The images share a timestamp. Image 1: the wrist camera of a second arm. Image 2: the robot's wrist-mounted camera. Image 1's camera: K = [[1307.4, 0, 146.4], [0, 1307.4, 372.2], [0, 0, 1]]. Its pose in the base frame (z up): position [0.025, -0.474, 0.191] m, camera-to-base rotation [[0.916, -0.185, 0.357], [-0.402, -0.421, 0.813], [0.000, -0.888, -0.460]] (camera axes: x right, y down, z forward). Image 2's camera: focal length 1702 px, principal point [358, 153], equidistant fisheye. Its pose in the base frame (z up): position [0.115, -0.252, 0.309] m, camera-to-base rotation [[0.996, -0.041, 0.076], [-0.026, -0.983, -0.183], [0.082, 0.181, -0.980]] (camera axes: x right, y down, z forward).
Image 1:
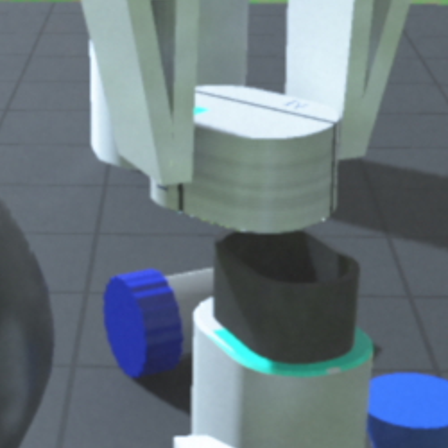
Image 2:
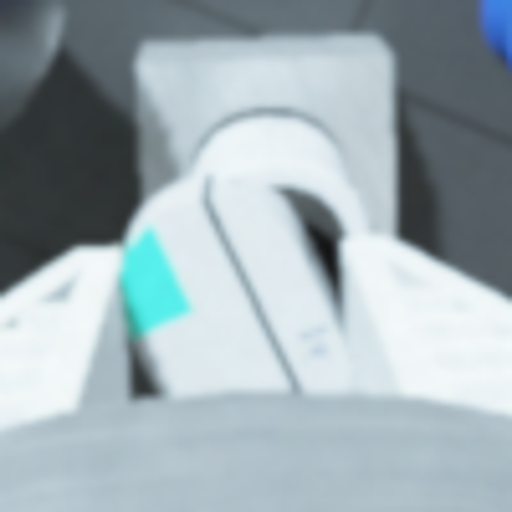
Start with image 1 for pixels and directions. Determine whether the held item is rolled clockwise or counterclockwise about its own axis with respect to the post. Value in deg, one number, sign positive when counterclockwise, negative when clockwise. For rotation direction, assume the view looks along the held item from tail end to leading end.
23
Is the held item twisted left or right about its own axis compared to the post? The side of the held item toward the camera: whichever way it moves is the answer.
Right
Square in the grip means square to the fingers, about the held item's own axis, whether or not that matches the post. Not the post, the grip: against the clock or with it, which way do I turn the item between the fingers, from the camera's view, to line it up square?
with
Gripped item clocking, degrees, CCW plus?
+23°
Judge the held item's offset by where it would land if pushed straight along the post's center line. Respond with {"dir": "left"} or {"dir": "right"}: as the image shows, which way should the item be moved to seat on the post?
{"dir": "right"}
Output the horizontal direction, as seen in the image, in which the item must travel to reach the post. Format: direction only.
right
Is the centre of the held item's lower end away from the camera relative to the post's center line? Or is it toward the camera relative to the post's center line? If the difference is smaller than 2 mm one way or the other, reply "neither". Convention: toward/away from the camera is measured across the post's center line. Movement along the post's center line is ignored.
neither
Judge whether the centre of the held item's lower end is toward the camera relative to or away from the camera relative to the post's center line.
Away
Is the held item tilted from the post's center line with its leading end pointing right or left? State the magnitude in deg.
2° right
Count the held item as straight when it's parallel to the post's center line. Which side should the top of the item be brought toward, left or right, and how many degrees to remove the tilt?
Right, 2°
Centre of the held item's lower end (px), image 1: [241, 201]
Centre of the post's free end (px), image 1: [285, 253]
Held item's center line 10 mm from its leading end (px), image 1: [241, 138]
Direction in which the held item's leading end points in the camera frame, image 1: [0.03, 0.88, 0.47]
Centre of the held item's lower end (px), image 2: [236, 299]
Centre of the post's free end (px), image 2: [284, 316]
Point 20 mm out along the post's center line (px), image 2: [292, 367]
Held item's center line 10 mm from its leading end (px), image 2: [235, 323]
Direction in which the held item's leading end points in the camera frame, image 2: [-0.05, -0.18, 0.98]
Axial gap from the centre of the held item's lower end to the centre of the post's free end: 7.9 mm
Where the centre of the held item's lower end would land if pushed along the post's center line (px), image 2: [236, 282]
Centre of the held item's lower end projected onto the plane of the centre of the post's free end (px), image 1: [239, 248]
